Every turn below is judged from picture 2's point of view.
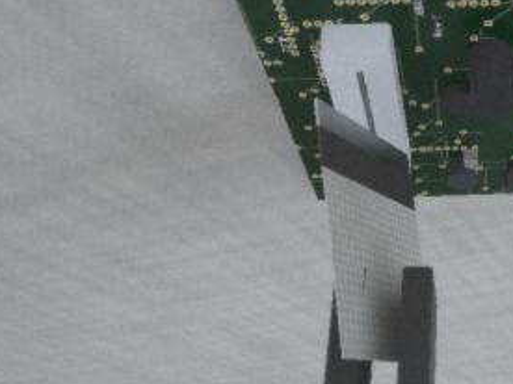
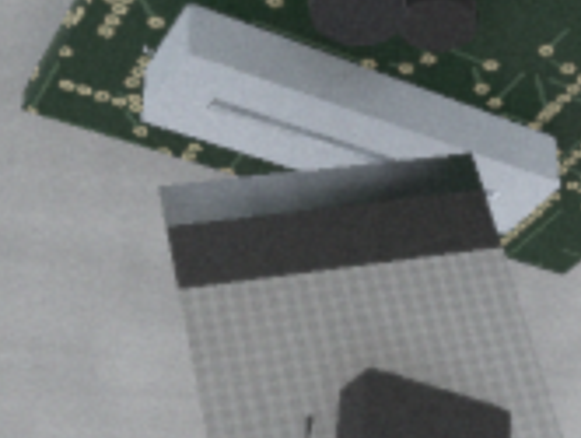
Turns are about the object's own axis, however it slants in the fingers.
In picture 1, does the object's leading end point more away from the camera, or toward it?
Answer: away
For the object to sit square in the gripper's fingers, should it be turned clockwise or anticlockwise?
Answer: clockwise
